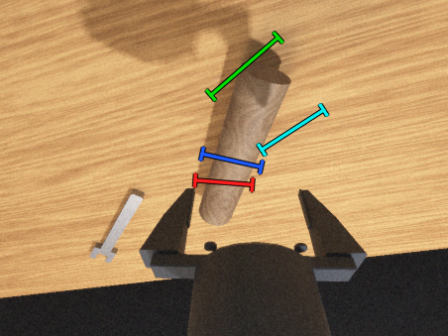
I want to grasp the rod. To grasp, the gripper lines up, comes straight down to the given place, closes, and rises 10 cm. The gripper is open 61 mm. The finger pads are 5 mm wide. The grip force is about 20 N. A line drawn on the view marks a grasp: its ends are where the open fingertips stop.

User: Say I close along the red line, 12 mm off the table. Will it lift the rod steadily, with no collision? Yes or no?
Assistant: Yes
